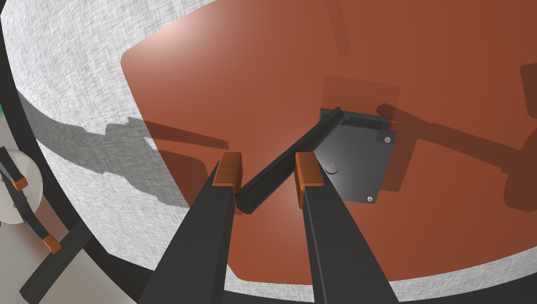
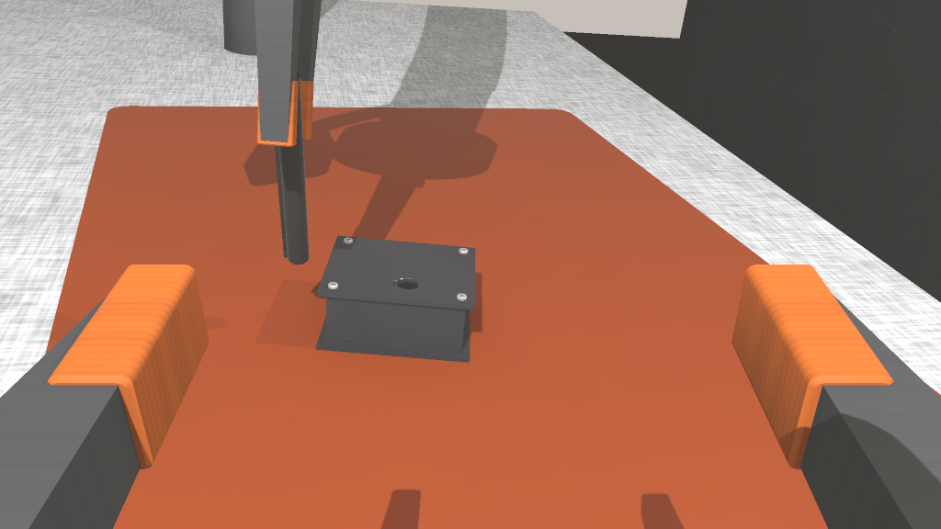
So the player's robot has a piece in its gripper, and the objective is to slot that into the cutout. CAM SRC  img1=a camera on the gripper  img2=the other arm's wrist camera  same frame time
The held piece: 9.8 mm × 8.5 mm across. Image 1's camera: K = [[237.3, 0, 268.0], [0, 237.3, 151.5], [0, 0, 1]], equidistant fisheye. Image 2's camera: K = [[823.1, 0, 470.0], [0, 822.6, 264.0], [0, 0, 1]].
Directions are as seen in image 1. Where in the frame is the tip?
(337, 115)
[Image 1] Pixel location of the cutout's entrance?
(331, 169)
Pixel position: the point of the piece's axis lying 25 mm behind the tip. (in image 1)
(321, 131)
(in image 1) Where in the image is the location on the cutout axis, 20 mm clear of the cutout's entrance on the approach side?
(330, 186)
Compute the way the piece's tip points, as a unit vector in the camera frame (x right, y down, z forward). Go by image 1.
[0.57, -0.44, 0.69]
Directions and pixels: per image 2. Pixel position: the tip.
(298, 256)
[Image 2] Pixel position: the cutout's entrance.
(408, 283)
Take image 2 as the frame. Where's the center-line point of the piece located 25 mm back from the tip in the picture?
(295, 211)
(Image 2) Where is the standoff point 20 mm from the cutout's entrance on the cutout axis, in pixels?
(411, 239)
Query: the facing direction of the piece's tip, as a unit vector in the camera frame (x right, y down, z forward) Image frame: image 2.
[-0.11, 0.67, 0.73]
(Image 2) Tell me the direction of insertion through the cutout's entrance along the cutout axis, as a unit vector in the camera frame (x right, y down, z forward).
[-0.10, 0.89, 0.45]
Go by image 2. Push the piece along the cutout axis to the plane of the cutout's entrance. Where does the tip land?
(298, 276)
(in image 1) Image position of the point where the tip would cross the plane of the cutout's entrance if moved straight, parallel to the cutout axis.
(337, 110)
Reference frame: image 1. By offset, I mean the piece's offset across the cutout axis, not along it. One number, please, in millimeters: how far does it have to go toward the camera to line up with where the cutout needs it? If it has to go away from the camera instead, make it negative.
-44.1 mm
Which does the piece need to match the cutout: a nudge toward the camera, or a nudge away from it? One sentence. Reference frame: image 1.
It needs a nudge away from the camera.
